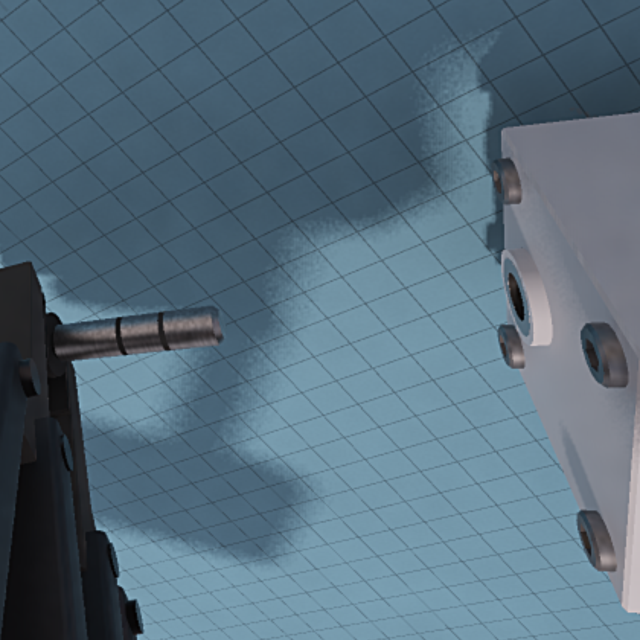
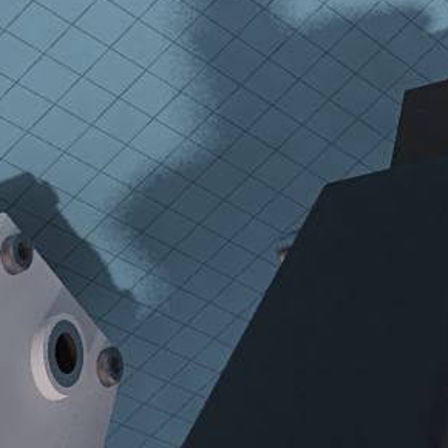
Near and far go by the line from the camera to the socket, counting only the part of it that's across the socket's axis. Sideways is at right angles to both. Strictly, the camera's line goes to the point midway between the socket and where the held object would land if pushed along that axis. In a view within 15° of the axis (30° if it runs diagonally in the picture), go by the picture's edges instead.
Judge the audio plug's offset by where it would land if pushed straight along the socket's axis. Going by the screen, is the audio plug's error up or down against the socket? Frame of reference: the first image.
The error is down on the screen.
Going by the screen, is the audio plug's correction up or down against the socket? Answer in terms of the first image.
The correction is up on the screen.
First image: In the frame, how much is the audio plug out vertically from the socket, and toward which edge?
2.1 mm, toward the bottom edge
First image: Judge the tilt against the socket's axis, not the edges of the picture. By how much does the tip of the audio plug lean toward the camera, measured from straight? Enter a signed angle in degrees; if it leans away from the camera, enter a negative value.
5°
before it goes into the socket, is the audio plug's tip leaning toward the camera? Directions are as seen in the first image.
yes
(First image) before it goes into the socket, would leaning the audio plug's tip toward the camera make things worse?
yes
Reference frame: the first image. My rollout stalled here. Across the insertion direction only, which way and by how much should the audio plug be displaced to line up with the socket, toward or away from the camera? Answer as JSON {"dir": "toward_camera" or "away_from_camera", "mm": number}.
{"dir": "toward_camera", "mm": 1.0}
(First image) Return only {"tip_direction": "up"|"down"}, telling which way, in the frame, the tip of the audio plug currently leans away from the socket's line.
{"tip_direction": "up"}
